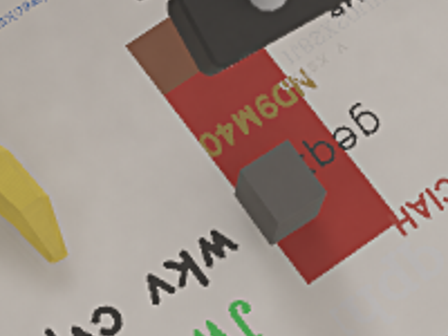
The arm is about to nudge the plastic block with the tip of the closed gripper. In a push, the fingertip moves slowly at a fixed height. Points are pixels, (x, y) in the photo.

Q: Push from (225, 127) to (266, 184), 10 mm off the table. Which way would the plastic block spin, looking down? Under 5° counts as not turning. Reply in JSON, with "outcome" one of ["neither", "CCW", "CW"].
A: {"outcome": "neither"}
